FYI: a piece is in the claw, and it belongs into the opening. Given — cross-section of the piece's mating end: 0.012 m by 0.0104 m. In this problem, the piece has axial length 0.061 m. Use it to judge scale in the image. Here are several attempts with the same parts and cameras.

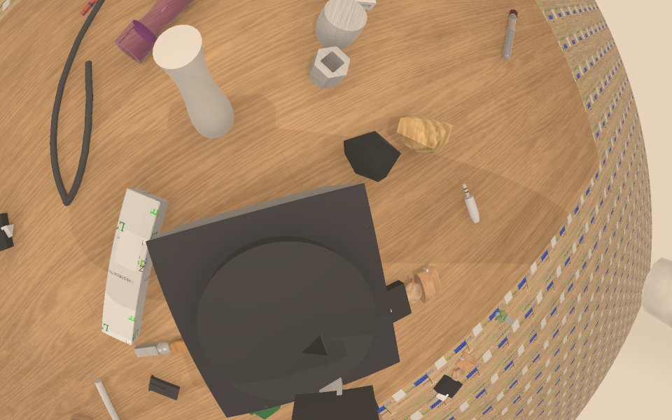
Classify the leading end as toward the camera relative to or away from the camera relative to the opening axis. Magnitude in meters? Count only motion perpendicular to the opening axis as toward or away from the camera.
away, 0.0102 m
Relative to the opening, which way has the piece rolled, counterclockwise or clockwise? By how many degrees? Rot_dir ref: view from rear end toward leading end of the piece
clockwise, 4°
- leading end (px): (335, 387)
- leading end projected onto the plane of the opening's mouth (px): (323, 363)

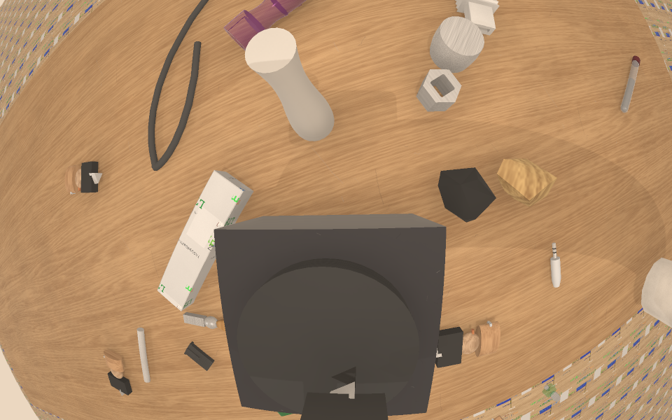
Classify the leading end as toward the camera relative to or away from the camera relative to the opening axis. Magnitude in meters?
0.0000 m
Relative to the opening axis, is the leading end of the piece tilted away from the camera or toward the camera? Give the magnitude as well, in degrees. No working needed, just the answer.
0°
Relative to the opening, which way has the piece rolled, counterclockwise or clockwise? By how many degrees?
0°
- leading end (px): (346, 391)
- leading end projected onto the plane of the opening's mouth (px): (347, 377)

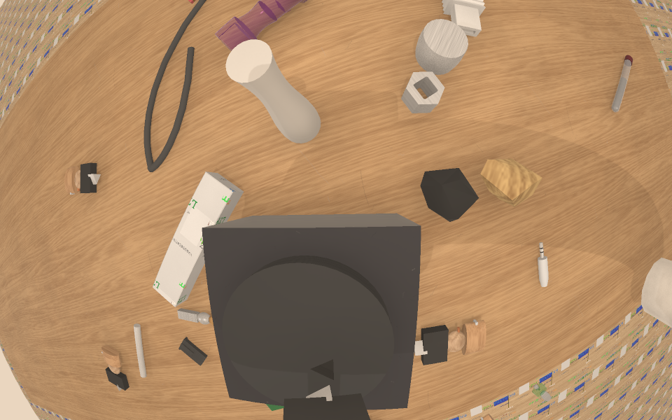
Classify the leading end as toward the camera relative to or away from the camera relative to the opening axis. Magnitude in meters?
away, 0.0020 m
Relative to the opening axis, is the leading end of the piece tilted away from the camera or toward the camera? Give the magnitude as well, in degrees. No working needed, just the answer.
away, 5°
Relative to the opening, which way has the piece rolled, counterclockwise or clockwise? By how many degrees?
0°
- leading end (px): (321, 395)
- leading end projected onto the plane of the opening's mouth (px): (325, 373)
